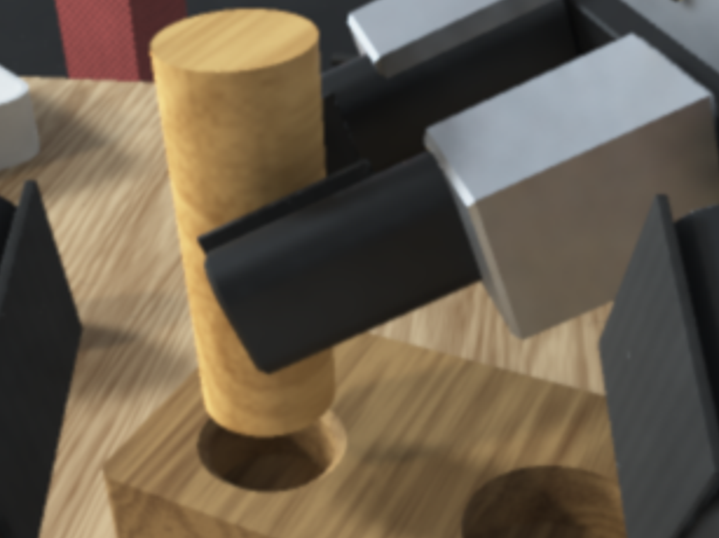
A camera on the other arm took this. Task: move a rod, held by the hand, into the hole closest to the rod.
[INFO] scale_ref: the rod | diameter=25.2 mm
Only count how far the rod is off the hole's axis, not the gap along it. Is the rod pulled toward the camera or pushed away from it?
pulled
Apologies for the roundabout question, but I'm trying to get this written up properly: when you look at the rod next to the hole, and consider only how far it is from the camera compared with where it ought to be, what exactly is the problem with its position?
It's too close to the camera
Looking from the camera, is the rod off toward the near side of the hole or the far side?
Near side
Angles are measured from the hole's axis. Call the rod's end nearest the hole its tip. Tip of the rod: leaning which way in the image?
Right
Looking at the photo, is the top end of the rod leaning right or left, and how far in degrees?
Left, 2°
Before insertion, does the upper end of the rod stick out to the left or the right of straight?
left
